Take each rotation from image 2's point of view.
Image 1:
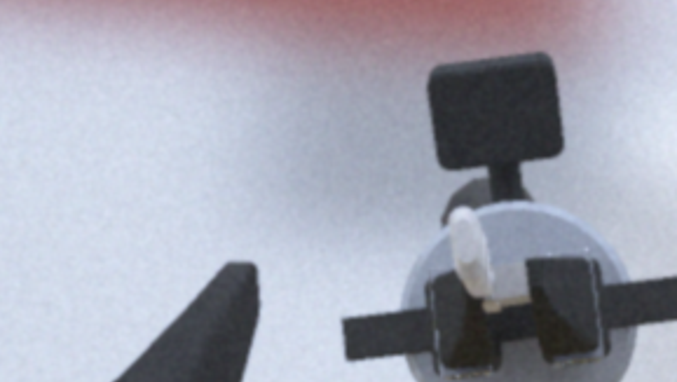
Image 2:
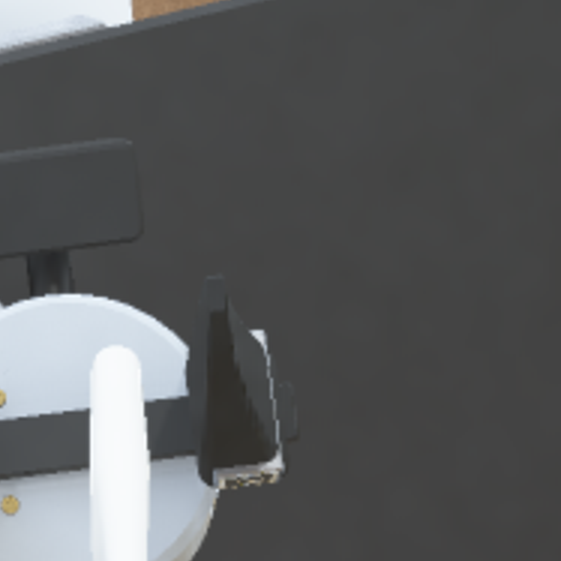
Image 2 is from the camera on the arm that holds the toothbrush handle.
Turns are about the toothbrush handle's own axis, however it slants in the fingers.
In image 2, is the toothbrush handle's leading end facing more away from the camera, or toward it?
away
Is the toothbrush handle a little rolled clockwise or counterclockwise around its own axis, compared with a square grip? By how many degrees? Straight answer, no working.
clockwise, 2 degrees
